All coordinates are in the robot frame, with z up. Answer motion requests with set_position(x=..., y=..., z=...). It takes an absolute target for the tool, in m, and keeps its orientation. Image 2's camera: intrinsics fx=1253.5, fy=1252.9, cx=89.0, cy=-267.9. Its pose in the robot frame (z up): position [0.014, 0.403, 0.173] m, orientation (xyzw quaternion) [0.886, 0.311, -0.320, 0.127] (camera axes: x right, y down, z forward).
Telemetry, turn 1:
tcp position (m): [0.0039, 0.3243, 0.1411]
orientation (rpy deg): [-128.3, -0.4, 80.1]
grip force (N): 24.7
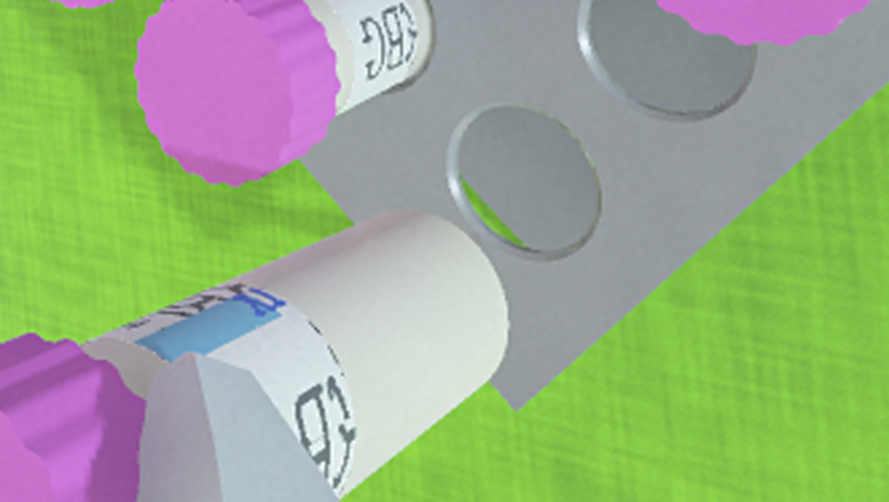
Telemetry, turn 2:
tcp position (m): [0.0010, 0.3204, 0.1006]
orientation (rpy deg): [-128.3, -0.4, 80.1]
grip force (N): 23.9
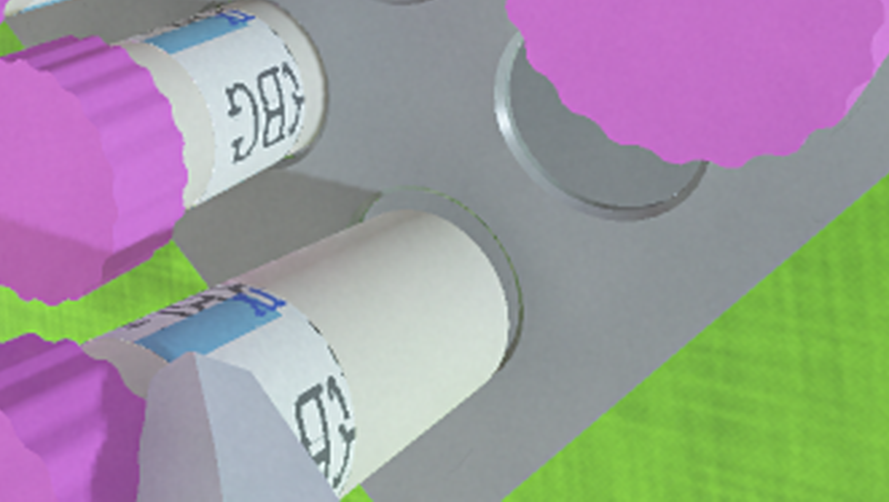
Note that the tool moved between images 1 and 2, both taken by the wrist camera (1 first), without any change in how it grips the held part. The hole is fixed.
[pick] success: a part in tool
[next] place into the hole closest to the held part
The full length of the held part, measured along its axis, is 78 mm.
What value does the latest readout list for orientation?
[-128.3, -0.4, 80.1]
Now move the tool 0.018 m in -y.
set_position(x=0.0010, y=0.3024, z=0.1006)
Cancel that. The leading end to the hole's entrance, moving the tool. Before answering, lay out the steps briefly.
Now at [0.0010, 0.3204, 0.1006]
Move by [-0.0011, -0.0008, -0.0041]
x: 0.0010 - 0.0011 = -0.0001
y: 0.3204 - 0.0008 = 0.3196
z: 0.1006 - 0.0041 = 0.0965
Answer: set_position(x=-0.0001, y=0.3196, z=0.0965)
